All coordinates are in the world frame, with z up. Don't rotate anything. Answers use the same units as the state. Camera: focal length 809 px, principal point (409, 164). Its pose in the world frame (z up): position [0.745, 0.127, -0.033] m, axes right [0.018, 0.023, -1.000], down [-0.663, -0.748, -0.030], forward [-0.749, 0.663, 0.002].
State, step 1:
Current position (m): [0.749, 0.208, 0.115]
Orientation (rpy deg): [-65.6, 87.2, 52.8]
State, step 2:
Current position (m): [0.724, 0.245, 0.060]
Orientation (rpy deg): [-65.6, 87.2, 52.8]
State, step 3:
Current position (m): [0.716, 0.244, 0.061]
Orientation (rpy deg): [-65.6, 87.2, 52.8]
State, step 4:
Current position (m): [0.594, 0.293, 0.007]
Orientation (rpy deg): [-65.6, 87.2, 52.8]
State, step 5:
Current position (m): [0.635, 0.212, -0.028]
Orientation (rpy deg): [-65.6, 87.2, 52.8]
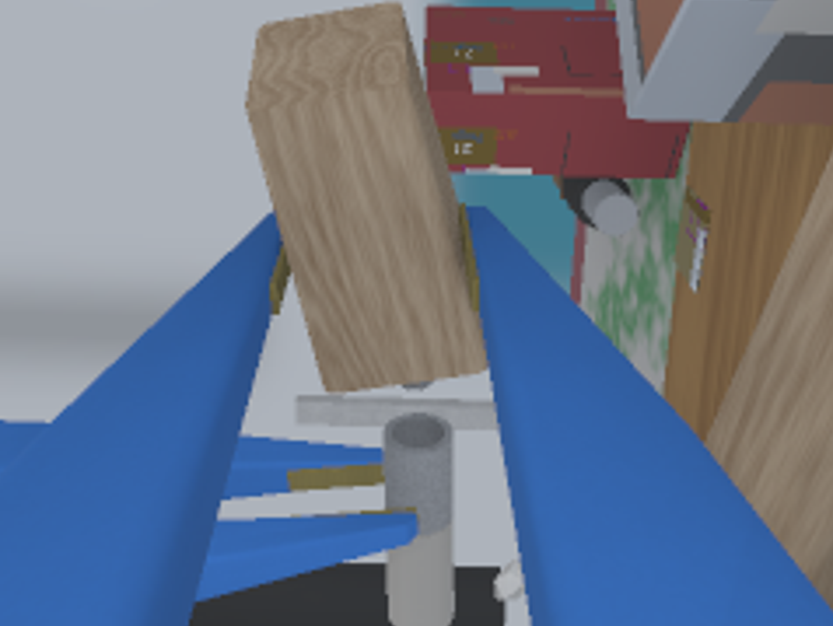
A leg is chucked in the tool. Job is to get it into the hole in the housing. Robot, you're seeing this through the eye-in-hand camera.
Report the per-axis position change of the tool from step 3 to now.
[-0.081, -0.032, -0.089]

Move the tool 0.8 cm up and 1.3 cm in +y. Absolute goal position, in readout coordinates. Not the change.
[0.635, 0.225, -0.020]

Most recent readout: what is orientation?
[-65.6, 87.2, 52.8]
